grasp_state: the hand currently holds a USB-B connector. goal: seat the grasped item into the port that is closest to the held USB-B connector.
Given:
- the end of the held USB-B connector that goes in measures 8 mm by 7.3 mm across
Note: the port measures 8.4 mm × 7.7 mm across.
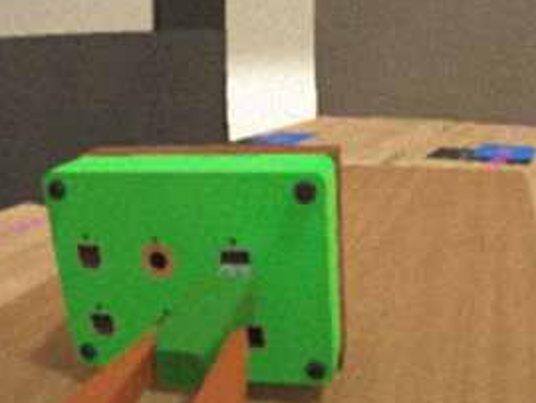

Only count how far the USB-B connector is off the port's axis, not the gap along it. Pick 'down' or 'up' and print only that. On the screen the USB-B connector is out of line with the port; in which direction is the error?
down

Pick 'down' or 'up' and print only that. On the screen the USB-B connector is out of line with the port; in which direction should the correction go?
up

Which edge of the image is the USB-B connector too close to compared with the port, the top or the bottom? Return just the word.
bottom

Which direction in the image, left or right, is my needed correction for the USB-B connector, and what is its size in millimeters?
Left, 2.4 mm

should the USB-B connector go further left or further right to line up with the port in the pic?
further left

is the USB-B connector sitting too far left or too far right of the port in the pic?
too far right
